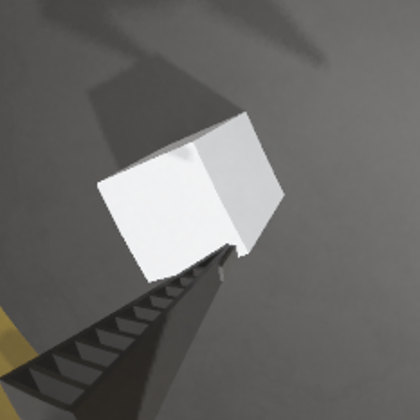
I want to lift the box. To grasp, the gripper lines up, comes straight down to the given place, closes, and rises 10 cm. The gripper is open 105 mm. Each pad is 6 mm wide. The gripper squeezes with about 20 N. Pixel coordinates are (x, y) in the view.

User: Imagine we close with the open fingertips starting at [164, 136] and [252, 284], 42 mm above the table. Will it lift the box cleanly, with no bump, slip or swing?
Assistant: Yes
